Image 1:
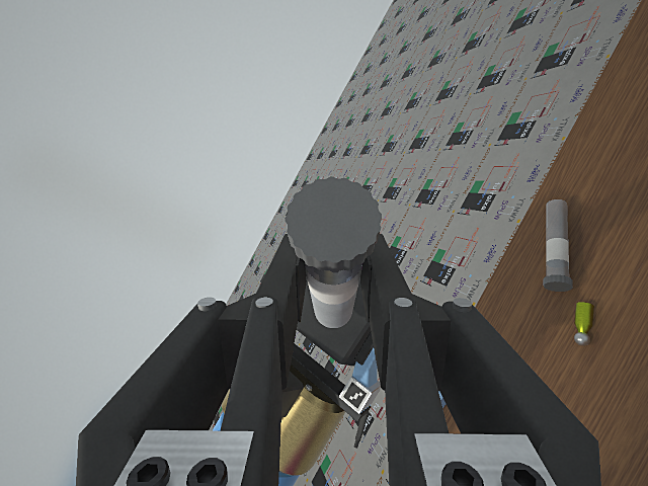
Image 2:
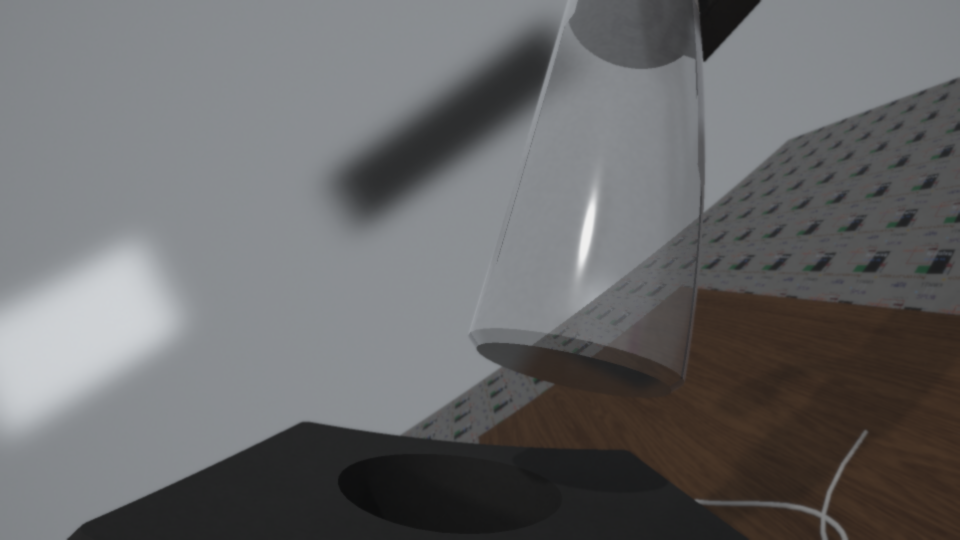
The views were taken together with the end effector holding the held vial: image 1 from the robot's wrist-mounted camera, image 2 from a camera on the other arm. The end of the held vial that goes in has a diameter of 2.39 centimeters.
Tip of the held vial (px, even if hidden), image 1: (333, 309)
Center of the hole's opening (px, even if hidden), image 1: (331, 295)
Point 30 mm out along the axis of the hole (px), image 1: (317, 285)
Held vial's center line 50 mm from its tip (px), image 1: (333, 286)
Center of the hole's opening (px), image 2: (450, 485)
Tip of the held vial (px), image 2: (572, 374)
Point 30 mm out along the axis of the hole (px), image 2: (471, 246)
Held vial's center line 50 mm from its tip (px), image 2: (628, 57)
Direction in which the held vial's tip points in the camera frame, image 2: [-0.28, 0.90, -0.33]
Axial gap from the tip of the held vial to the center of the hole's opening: 15.9 mm
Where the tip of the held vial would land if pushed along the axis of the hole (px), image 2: (556, 511)
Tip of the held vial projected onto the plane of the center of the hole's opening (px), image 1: (340, 313)

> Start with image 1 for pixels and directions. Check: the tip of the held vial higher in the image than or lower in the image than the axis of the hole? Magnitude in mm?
Lower, 12.7 mm

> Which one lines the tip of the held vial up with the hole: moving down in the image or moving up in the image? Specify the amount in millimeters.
Up, 12.7 mm

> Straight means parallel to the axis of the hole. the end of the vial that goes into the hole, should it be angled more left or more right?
right

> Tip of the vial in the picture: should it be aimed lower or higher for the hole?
higher

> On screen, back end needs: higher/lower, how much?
Lower, 3°

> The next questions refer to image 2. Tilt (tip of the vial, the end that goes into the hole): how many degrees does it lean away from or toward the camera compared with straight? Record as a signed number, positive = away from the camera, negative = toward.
-13°

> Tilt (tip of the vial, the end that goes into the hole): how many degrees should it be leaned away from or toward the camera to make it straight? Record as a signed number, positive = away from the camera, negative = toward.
13°

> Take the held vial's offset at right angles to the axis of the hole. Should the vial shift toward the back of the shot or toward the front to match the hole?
Toward the back

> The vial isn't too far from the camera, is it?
No, it isn't.

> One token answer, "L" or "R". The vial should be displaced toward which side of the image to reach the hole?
L

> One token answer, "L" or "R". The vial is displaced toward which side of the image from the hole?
R
